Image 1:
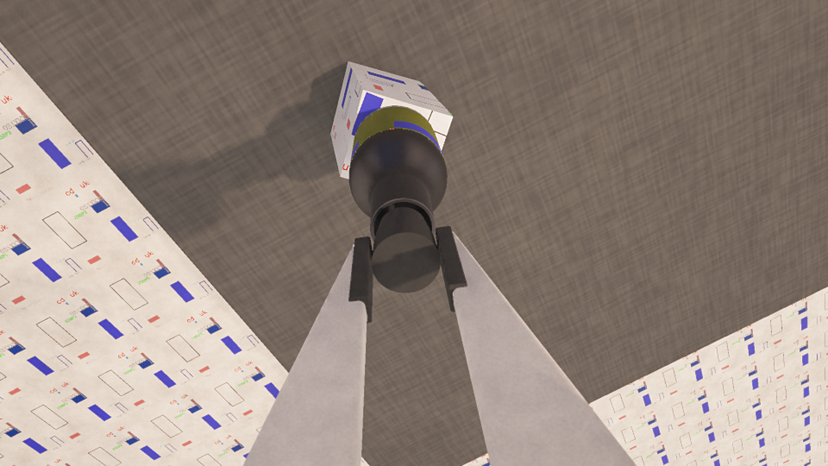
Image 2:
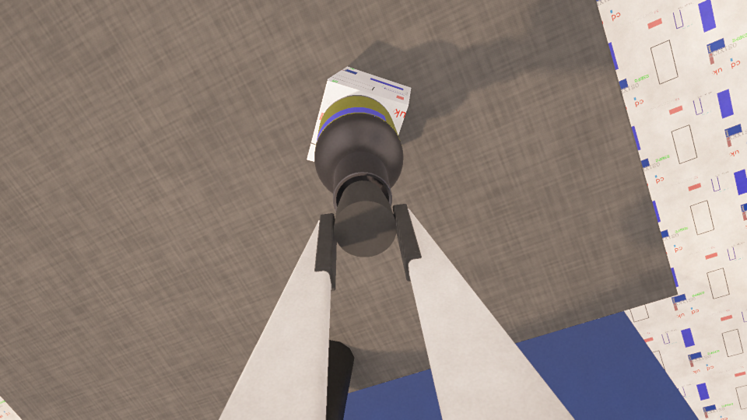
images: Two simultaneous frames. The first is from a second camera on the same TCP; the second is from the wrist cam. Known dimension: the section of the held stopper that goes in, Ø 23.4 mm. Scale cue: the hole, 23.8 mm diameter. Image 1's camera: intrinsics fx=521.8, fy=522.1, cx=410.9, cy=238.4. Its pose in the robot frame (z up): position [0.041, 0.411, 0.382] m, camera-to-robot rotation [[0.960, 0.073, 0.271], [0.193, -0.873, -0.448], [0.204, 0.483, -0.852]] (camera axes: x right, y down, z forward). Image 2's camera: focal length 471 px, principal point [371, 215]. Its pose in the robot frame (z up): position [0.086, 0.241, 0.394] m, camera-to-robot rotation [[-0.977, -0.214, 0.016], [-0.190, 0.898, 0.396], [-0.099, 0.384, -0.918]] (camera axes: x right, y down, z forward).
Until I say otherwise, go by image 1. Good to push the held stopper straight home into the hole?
Yes. It's lined up and straight, so guide it straight in.
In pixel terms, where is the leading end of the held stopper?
[402, 228]
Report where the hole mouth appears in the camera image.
[402, 228]
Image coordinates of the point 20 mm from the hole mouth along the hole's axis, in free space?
[405, 252]
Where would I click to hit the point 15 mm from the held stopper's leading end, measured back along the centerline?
[404, 246]
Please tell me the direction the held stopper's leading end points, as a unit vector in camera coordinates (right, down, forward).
[-0.06, -0.45, 0.89]
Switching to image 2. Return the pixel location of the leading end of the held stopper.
[362, 200]
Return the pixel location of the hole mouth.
[362, 200]
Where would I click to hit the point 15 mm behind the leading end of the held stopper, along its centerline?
[364, 215]
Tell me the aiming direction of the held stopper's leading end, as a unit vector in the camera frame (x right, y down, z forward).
[-0.05, -0.43, 0.90]
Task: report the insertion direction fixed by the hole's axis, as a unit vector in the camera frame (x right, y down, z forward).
[-0.05, -0.43, 0.90]
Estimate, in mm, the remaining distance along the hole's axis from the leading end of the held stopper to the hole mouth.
0.2 mm
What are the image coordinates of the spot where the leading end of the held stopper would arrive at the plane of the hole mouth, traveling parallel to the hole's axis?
[362, 200]
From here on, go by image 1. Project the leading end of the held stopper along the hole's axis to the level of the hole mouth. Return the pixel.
[402, 228]
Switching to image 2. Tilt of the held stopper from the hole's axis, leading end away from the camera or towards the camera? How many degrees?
0.1° towards
